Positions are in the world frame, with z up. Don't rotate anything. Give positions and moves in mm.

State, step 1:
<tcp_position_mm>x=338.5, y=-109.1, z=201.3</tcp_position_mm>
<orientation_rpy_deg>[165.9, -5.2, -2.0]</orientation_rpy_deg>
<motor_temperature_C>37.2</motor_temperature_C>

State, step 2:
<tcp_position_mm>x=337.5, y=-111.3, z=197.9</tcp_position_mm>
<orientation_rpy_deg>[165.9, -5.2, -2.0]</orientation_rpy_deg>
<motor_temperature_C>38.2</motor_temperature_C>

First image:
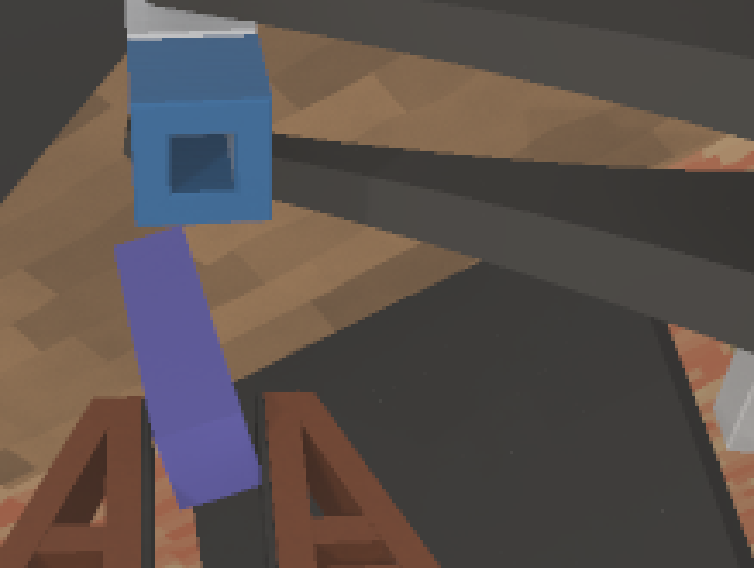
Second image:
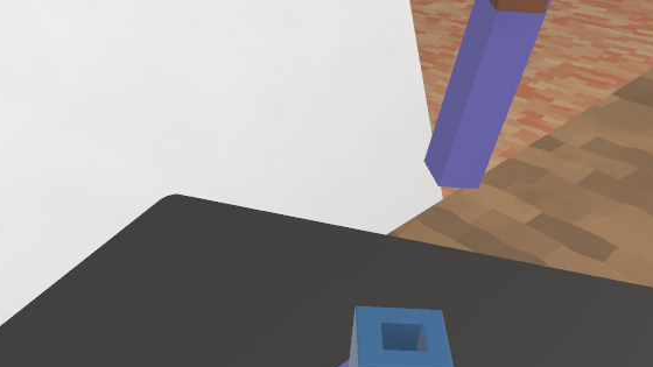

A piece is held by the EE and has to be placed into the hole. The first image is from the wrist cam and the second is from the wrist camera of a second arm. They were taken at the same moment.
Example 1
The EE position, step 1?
x=338.5, y=-109.1, z=201.3

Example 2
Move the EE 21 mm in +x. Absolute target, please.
x=358.5, y=-111.3, z=197.9
